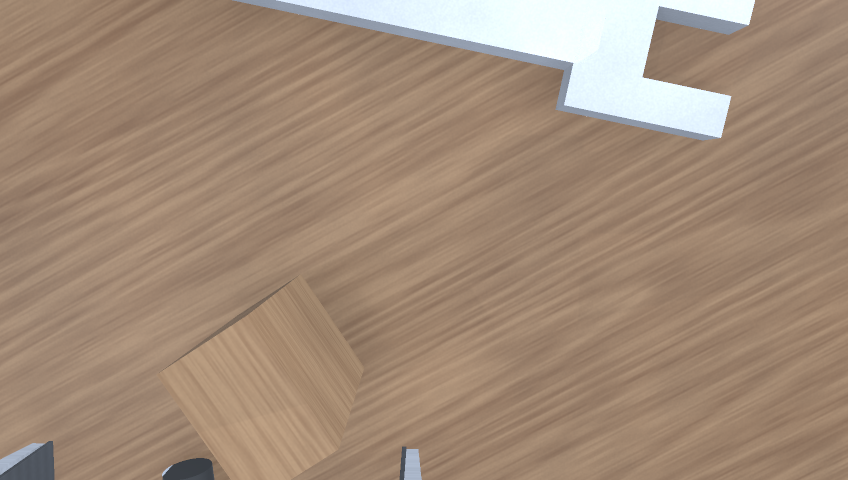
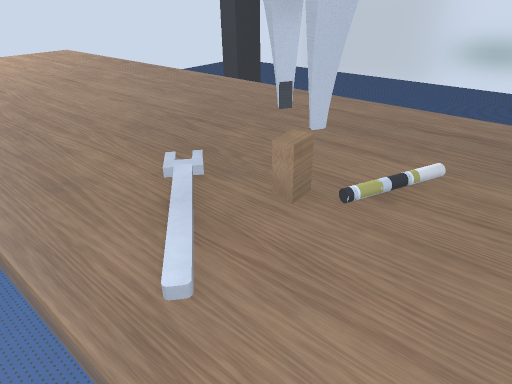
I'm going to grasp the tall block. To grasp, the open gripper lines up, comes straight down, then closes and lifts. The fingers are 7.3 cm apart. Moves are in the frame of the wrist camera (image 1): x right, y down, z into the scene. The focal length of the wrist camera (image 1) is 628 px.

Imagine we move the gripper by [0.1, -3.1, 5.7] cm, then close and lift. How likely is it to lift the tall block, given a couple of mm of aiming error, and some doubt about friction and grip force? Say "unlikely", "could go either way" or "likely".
could go either way
